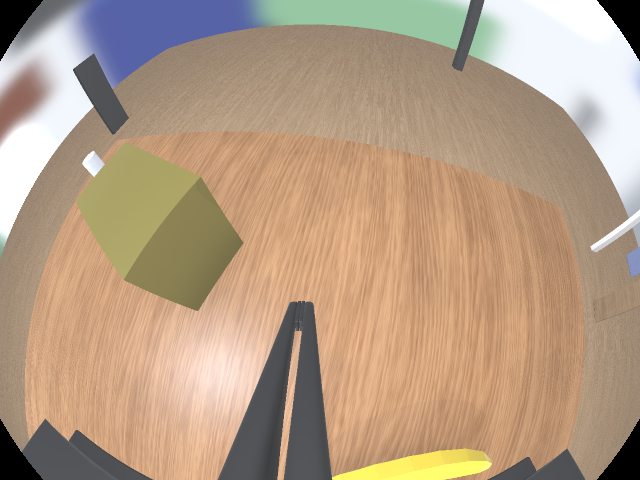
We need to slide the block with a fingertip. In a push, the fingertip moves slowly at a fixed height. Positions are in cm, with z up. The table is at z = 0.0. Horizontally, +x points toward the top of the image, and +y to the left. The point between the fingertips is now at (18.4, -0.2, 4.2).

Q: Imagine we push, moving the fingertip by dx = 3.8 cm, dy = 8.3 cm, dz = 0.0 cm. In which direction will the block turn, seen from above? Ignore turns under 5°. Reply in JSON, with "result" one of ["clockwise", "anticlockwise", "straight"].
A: {"result": "straight"}

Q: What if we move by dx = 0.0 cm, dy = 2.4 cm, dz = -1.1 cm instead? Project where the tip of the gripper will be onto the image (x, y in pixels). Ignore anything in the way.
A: (260, 307)
